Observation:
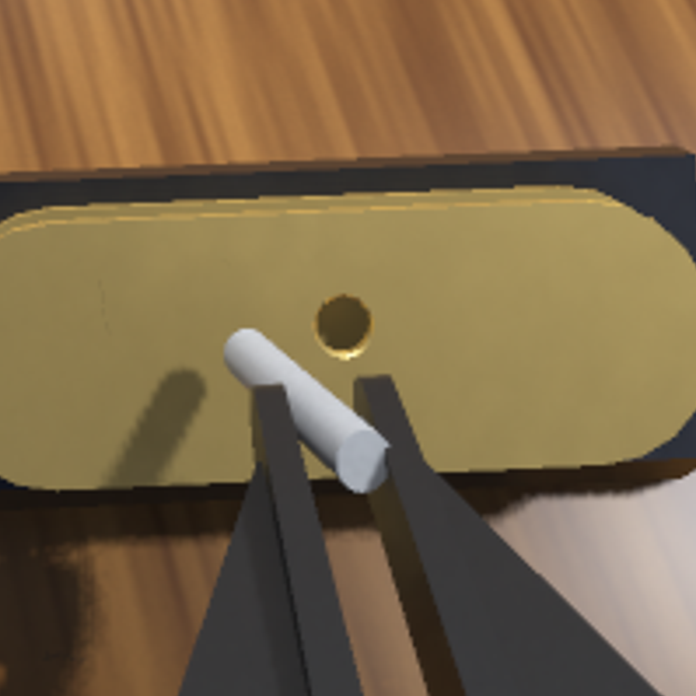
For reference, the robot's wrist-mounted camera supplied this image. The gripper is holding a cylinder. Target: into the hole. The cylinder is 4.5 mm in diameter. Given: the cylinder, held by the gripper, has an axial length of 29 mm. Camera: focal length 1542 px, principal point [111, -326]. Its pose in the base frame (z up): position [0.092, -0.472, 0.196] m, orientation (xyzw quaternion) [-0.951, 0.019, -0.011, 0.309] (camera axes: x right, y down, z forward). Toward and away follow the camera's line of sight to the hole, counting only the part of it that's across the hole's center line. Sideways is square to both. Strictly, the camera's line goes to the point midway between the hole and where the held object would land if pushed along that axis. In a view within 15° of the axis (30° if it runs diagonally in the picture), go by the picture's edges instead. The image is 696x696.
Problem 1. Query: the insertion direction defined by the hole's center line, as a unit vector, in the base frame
[0.00, 0.47, -0.88]

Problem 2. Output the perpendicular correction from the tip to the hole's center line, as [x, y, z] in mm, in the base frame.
[11.1, -0.4, -0.2]

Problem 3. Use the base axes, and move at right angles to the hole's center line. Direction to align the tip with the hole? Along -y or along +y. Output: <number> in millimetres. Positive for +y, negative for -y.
0

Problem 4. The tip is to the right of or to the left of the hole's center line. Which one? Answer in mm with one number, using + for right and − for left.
-10

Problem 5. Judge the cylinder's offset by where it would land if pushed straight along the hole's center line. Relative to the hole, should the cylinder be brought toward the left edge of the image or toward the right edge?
It should be brought toward the right edge.

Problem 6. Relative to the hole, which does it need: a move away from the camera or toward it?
away

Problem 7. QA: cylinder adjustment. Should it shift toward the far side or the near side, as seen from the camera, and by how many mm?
Far side, 5 mm

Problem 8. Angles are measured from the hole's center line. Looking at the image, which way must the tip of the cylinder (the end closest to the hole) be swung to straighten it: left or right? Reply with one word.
right

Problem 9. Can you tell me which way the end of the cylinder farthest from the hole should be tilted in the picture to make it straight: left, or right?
Left

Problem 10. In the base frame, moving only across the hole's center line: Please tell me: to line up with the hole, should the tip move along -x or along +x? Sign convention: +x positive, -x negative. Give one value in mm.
11

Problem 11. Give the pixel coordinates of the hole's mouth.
[343, 326]

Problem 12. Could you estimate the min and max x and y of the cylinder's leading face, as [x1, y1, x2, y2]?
[223, 328, 268, 378]

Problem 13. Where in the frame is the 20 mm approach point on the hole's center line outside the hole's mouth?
[383, 389]

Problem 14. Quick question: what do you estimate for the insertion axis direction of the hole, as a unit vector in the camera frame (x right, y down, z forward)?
[-0.03, 0.14, 0.99]

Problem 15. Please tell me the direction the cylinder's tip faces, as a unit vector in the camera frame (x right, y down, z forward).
[-0.23, 0.14, 0.96]

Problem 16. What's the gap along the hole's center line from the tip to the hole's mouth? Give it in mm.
9 mm

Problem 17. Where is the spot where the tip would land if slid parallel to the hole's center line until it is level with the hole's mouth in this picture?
[235, 326]

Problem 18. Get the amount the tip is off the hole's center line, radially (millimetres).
11 mm

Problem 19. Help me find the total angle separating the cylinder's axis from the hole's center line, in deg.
12°
